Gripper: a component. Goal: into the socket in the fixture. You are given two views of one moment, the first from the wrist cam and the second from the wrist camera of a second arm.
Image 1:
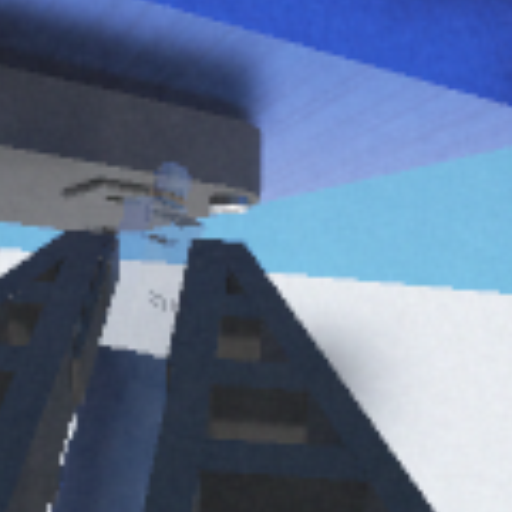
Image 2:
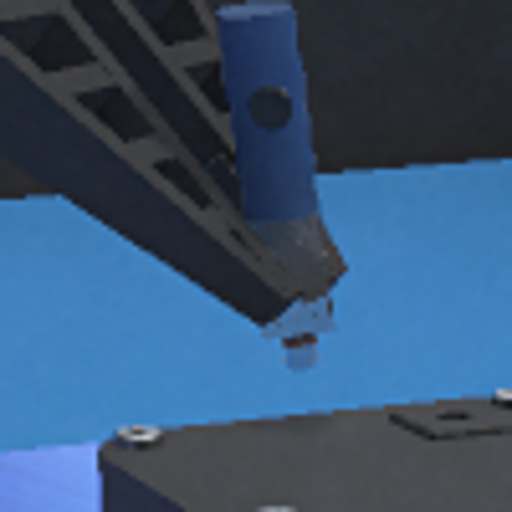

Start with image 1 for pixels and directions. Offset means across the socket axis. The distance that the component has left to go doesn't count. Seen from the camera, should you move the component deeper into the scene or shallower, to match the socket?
Deeper
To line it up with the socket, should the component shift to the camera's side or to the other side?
the other side
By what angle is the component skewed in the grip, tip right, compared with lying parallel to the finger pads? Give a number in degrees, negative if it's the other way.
6
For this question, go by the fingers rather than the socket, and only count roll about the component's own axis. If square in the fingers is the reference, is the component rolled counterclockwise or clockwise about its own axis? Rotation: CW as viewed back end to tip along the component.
counterclockwise
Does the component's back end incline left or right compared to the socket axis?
left
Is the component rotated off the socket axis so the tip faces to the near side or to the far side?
far side
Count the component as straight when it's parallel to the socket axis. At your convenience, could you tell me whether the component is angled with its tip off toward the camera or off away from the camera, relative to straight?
Away
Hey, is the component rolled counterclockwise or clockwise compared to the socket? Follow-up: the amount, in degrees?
Hard to tell from this view: probably between 35 degrees clockwise and 2 degrees counterclockwise. A closer look or another angle would help.
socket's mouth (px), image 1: (123, 200)
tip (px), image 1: (175, 167)
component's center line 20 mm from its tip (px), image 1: (135, 357)
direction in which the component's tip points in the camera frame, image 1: [0.18, -0.95, 0.26]
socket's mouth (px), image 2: (453, 416)
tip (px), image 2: (303, 367)
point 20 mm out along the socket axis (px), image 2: (460, 248)
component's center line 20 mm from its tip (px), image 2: (281, 210)
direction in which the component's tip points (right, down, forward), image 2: [0.06, 0.87, 0.48]
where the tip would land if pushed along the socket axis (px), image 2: (303, 375)
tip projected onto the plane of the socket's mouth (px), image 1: (176, 157)
